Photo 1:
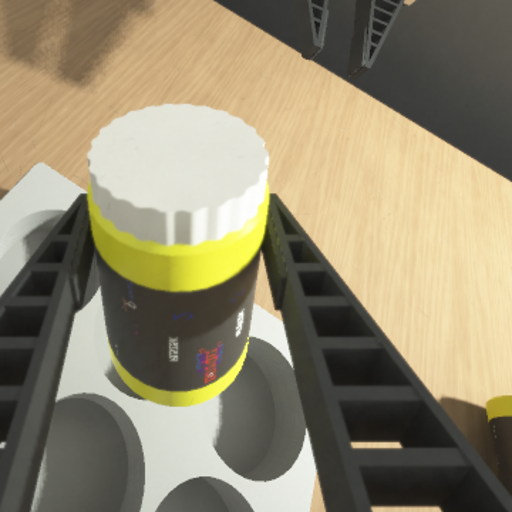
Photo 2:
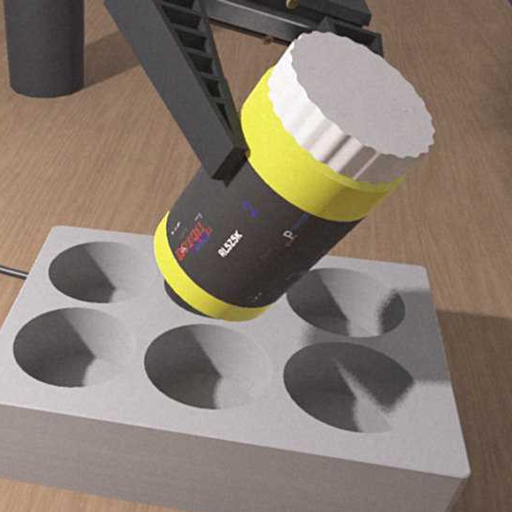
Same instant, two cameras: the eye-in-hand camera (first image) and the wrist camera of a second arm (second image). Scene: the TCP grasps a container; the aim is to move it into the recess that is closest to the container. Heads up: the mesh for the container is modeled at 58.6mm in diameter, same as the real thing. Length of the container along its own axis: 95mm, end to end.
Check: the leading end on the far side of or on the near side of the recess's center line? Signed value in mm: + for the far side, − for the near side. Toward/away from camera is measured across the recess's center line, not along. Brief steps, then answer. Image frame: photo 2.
Photo 2: leading end at (213, 266), recess at (207, 363)
Photo 1: leading end at (178, 330), recess at (150, 330)
Let g be the gap along the axis, d the offset away from photo 2's camera, and s the offset to the right in photo 2
s ≈ -3.1 mm
In photo 2 it looks 41.9 mm out along the axis: 0.75 g + 0.66 d = 41.9
In photo 1 it looks 9.9 mm out along the axis: 0.31 g - 0.84 d - 0.46 s = 9.9
Solving: g = 48.9 mm, d = 7.9 mm
So: 7.9

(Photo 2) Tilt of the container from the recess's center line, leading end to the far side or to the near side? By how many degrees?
Far side, 12°

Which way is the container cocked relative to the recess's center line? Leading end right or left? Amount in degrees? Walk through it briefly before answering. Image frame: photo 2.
Leading end at (213, 266)
50 mm back along its center line: (281, 187)
If it were straight, that would be at (227, 156)
The difference has a component of 57.0 px right
At about 2.7 px/mm, that's 57.0 / 2.7 = 21.1 mm
Its rear end leans asin(21.1 / 50) = 25° that way, so its leading end points left
So: Left, 25°
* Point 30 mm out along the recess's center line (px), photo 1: (166, 317)
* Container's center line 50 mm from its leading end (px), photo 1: (178, 248)
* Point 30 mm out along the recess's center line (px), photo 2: (214, 313)
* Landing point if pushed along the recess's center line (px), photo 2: (202, 352)
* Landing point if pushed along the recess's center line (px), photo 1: (148, 348)

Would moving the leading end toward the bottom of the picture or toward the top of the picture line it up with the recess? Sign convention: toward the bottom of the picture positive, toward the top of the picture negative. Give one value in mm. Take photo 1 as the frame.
-8.4

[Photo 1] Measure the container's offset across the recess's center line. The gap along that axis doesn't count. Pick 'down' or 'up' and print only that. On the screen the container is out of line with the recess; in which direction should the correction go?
up
